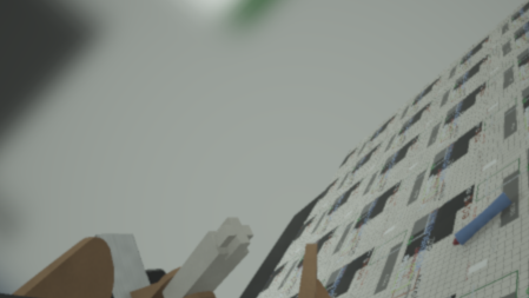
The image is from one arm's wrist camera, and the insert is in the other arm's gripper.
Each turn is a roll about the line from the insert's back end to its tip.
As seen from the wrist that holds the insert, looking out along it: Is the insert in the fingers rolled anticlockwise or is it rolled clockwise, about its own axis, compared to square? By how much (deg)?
Anticlockwise, 1°
